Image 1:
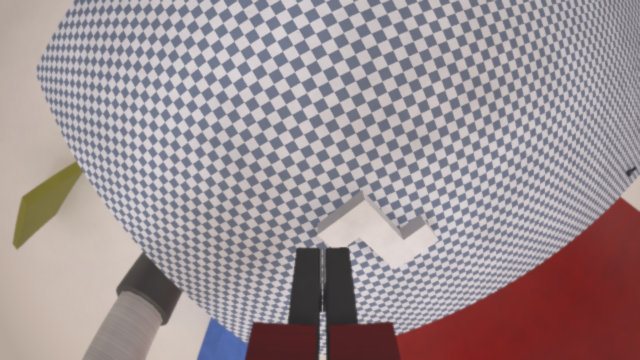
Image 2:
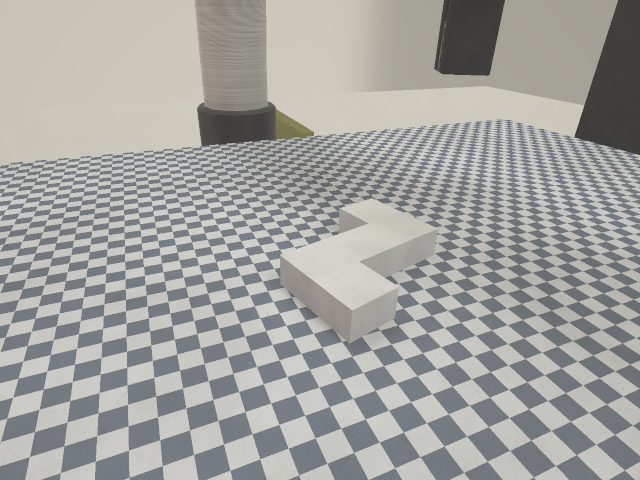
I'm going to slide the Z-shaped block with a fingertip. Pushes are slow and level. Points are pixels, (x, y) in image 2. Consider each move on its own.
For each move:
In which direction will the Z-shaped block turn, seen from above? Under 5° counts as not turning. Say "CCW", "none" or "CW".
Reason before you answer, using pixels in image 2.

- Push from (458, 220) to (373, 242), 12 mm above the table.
Center of mass: (363, 255)
Looking along the push, its line passes 3 mm right of the center of mass.
That leaves almost no lever to turn it.
Answer: none

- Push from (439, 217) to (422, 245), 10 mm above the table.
Center of mass: (363, 255)
Looking along the push, its line passes 24 mm left of the center of mass.
Pushing on the left turns it clockwise.
Answer: CW

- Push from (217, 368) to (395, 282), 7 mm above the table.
Center of mass: (363, 255)
Looking along the push, its line passes 24 mm right of the center of mass.
Pushing on the right turns it counterclockwise.
Answer: CCW

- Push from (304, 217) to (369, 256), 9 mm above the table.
Center of mass: (363, 255)
The line of the push goes through the center of mass.
That leaves almost no lever to turn it.
Answer: none

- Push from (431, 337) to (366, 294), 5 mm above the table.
Center of mass: (363, 255)
Looking along the push, its line passes 19 mm left of the center of mass.
Pushing on the left turns it clockwise.
Answer: CW
